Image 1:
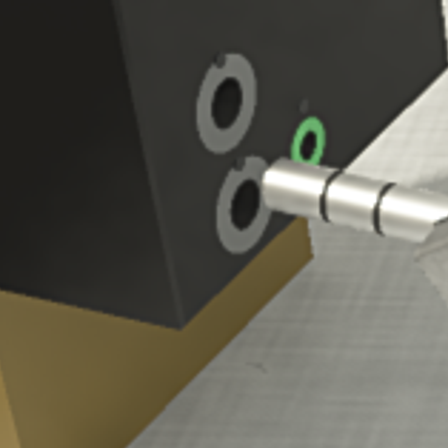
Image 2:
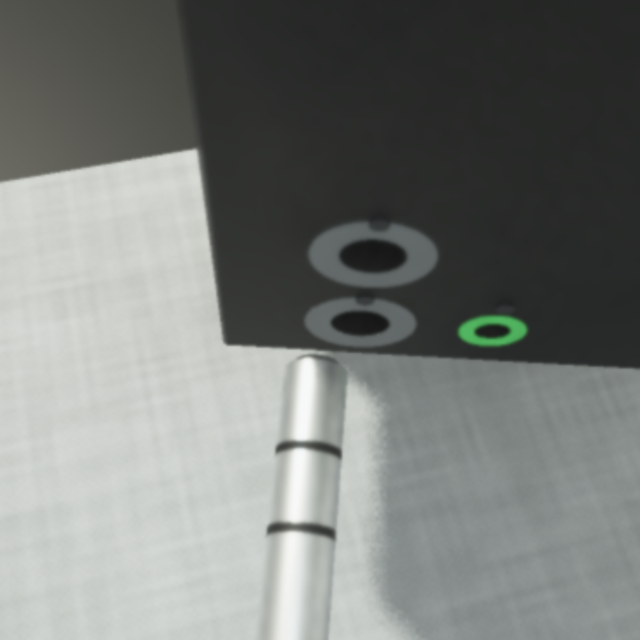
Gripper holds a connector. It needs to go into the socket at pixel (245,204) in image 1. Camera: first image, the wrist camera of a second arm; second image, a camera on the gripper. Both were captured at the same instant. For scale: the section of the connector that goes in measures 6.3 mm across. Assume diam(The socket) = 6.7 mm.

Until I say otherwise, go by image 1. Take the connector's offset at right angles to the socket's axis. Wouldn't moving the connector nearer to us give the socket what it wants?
No
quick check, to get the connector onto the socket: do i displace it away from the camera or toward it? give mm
away from the camera, 8.6 mm
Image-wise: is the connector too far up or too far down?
Too far up
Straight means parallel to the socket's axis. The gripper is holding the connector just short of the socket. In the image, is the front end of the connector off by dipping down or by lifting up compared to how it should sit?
up
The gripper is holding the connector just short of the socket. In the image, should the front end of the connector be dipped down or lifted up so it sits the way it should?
down
